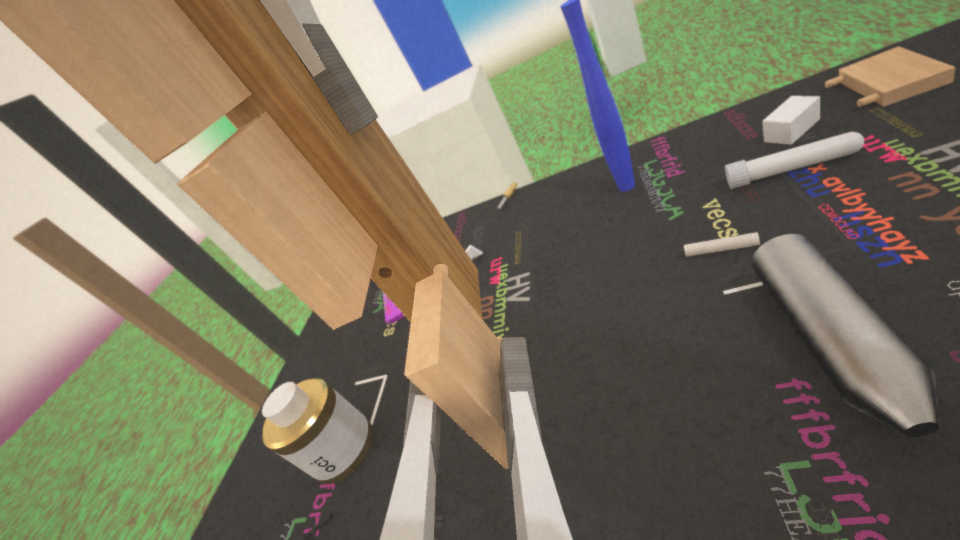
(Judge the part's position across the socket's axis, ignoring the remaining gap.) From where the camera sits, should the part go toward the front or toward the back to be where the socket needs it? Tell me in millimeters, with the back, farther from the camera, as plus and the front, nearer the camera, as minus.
+12 mm
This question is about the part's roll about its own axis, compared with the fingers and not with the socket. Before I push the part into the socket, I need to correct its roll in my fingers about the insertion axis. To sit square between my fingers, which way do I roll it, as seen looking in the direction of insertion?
Clockwise
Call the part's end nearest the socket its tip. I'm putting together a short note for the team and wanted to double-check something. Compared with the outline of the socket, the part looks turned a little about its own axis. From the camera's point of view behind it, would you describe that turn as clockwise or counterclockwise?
Counterclockwise
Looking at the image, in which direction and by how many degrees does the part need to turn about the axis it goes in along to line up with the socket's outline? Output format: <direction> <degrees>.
clockwise 2.2
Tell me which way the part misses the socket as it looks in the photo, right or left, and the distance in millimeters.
Right, 22 millimeters
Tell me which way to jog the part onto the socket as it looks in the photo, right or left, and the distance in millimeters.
Left, 22 millimeters
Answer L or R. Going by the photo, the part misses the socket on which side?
R
